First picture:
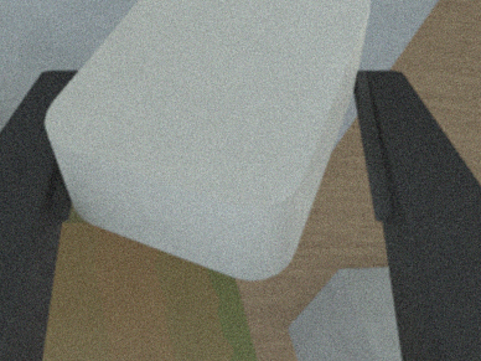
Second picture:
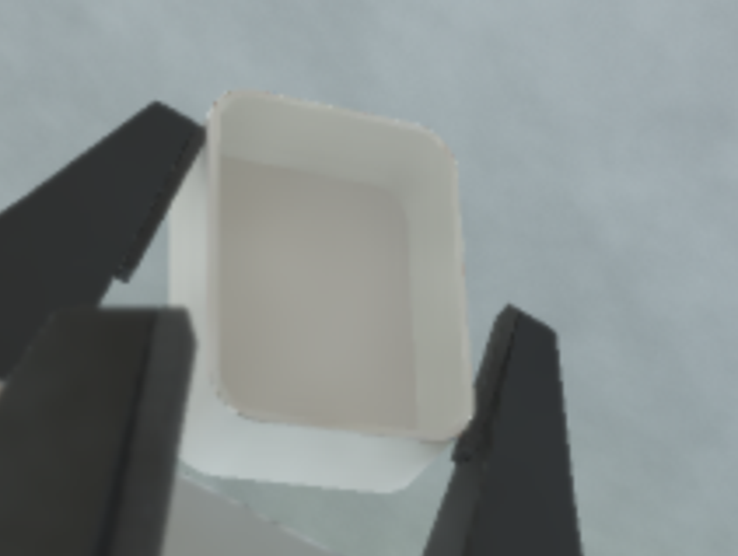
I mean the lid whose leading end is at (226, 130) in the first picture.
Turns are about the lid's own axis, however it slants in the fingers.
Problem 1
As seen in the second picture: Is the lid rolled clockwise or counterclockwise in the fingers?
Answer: Counterclockwise
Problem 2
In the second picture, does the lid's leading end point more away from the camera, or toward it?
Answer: Toward
